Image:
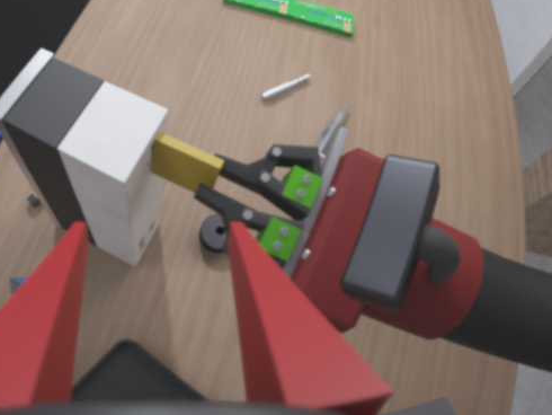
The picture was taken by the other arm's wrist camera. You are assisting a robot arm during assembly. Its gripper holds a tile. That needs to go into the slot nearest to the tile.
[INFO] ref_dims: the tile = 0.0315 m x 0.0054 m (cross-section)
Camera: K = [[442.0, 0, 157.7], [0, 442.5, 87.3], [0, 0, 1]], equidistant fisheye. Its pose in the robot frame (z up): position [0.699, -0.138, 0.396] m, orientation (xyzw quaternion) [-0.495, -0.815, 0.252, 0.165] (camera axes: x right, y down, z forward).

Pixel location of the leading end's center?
[154, 152]

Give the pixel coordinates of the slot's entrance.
[153, 154]

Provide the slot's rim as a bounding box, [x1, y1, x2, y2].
[150, 134, 157, 172]

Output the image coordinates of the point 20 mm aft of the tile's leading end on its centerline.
[187, 168]

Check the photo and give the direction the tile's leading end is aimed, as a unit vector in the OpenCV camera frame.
[-0.89, -0.38, 0.25]

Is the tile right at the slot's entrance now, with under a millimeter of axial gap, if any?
Yes

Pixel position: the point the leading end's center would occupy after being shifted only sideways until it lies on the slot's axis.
[154, 154]

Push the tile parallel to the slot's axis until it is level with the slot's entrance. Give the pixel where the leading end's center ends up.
[153, 152]

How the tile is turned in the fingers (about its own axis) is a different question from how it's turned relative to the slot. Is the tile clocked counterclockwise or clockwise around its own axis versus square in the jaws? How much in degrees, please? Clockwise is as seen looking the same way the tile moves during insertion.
20.4° clockwise

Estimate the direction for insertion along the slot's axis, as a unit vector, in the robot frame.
[0.00, -1.00, 0.00]

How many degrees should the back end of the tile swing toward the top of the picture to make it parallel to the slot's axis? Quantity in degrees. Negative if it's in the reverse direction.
0.0

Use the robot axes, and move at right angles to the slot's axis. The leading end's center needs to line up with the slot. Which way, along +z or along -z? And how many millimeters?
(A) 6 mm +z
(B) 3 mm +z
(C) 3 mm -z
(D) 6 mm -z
C

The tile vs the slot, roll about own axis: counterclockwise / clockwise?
Clockwise

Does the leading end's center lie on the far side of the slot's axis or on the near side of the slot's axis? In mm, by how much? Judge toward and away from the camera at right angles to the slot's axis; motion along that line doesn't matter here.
Hard to tell from this view: somewhere between 8 mm to the near side and 6 mm to the far side. A closer look or another angle would help.

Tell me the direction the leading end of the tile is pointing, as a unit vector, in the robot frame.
[0.00, -1.00, 0.00]
